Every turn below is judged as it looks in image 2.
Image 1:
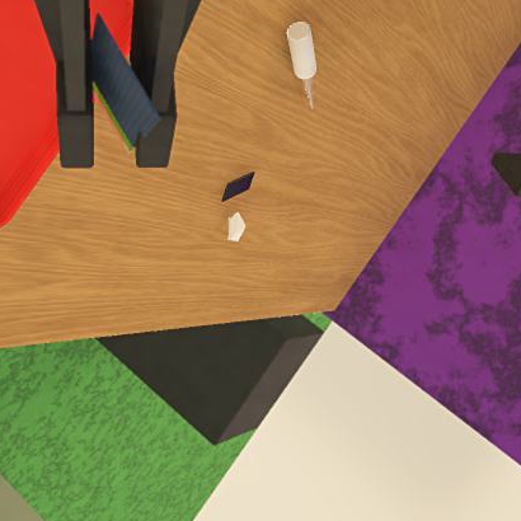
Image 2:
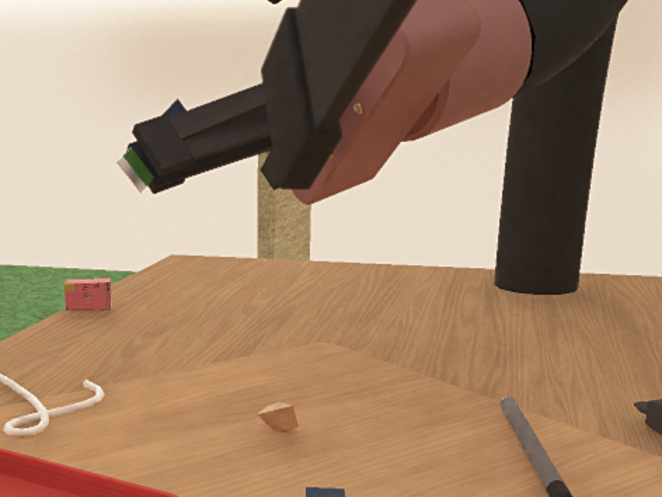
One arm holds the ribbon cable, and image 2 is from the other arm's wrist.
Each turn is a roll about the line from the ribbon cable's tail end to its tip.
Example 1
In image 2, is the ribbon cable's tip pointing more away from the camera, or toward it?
toward
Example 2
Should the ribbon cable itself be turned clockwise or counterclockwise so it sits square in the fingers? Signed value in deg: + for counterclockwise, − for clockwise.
30
